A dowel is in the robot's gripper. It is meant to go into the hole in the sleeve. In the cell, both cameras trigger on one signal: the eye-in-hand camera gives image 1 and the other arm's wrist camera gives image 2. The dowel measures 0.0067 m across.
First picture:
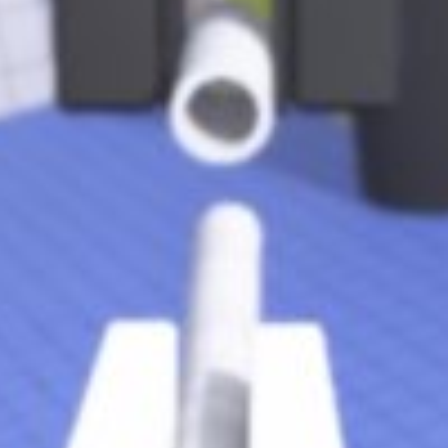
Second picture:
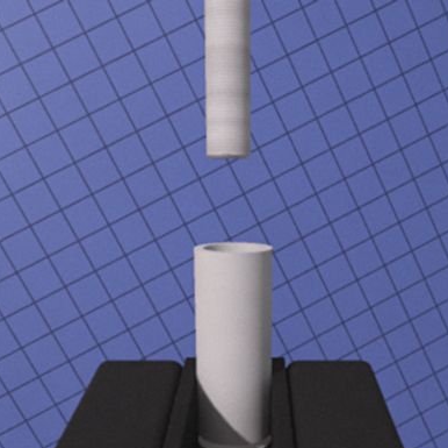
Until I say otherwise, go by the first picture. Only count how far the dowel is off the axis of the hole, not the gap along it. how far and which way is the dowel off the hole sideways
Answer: 1.8 mm right

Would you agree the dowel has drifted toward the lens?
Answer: No

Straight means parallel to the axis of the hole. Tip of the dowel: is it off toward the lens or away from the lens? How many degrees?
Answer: Toward the lens, 2°

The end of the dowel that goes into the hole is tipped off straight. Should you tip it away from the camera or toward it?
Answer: away

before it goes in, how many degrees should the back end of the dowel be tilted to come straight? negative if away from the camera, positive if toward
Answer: +2°
